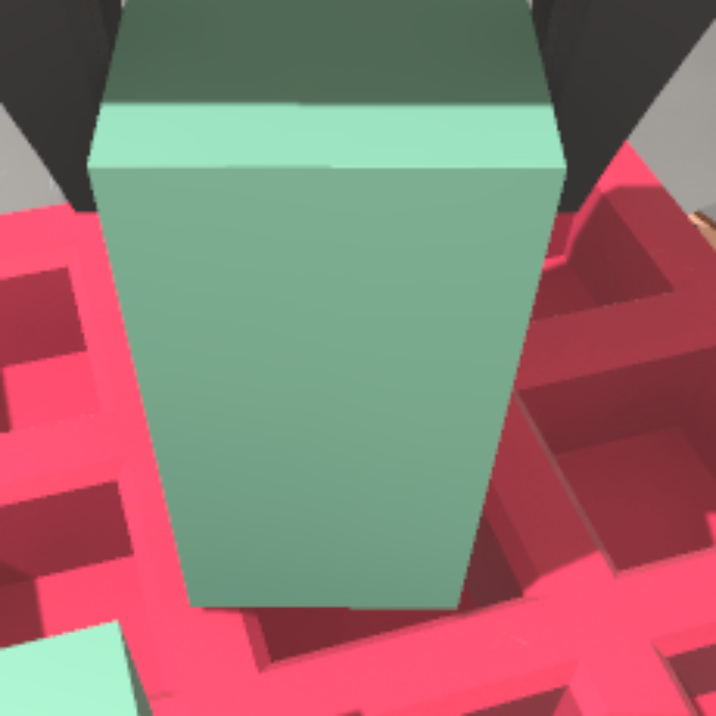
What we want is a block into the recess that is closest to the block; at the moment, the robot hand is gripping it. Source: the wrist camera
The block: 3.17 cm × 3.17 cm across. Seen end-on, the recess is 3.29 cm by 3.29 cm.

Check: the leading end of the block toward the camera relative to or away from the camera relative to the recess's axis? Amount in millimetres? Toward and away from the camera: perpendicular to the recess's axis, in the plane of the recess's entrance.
away, 0.4 mm

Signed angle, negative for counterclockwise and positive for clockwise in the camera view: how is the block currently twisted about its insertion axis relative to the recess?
17°

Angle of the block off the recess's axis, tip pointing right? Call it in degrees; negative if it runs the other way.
0

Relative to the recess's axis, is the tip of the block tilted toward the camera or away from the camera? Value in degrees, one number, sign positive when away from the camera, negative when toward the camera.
0

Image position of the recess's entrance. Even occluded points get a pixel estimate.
(360,515)

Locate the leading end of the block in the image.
(324,501)

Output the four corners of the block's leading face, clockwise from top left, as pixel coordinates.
(208,409), (439,410), (457,608), (190,607)

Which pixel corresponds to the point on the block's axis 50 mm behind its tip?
(326,124)

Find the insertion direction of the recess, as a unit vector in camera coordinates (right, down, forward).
[-0.01, 0.53, 0.85]

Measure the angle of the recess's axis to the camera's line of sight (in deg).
37°

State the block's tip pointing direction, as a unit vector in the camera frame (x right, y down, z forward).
[-0.01, 0.53, 0.85]

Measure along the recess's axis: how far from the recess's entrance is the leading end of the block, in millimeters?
2.2 mm
